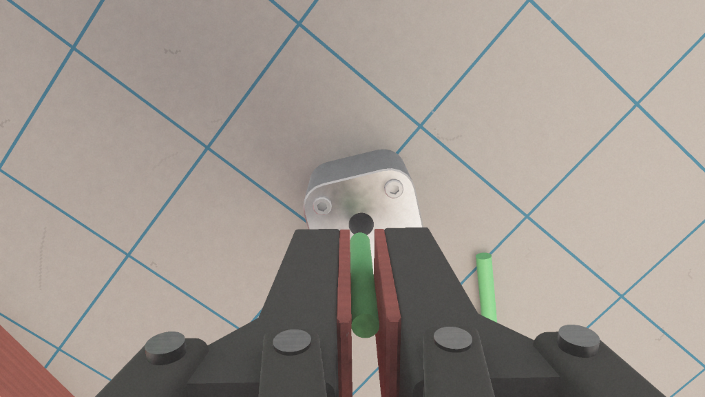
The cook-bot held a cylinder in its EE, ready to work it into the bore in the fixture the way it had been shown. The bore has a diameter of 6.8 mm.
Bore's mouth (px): [361, 224]
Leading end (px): [359, 241]
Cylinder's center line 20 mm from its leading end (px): [362, 280]
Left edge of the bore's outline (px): [348, 225]
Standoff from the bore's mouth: 9.2 mm
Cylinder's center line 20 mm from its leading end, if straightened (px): [362, 279]
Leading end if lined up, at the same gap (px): [362, 237]
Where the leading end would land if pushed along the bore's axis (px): [359, 228]
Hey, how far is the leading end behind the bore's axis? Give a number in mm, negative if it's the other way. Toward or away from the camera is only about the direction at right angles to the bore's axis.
1.0
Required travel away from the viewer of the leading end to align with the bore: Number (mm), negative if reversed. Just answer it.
-1.0
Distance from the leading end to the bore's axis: 1.2 mm
